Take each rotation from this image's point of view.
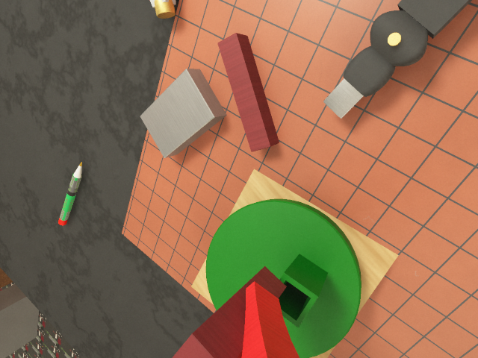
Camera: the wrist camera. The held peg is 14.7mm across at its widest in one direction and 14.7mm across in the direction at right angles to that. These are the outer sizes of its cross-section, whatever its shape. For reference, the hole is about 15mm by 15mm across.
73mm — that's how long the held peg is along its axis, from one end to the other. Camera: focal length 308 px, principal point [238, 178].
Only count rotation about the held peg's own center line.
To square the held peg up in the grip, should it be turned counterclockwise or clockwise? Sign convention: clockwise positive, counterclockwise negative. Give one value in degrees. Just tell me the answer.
7
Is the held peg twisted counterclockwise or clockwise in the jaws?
counterclockwise
